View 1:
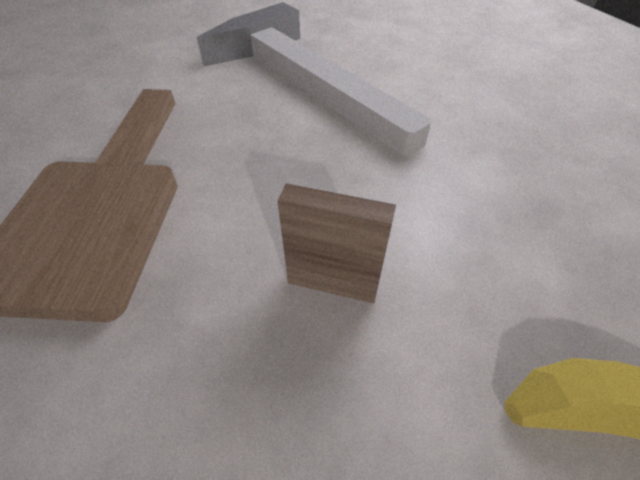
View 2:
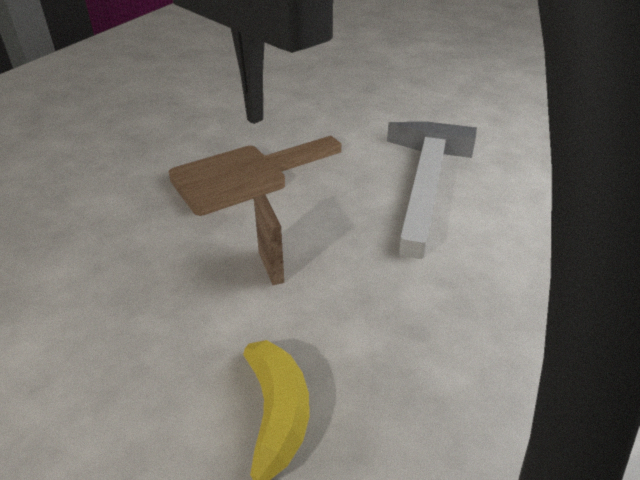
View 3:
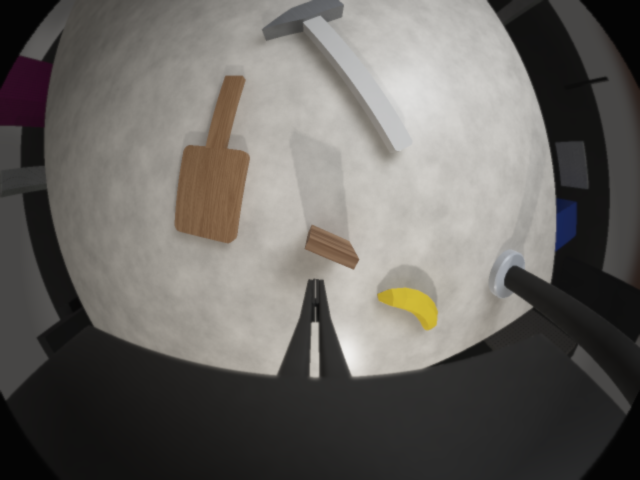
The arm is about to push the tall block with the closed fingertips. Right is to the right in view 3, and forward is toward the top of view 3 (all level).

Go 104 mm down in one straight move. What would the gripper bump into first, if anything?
The tall block
